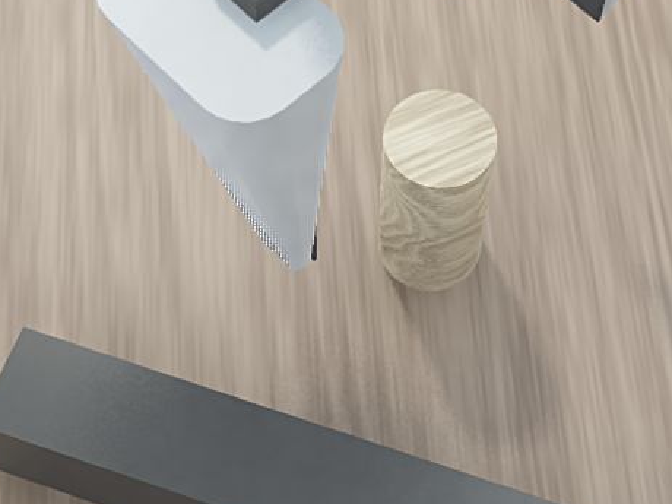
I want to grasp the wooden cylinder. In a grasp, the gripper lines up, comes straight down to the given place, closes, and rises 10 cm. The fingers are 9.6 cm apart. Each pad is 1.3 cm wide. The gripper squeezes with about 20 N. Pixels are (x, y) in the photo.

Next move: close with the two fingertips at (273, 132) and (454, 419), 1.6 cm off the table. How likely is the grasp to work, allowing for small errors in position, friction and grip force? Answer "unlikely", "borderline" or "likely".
unlikely
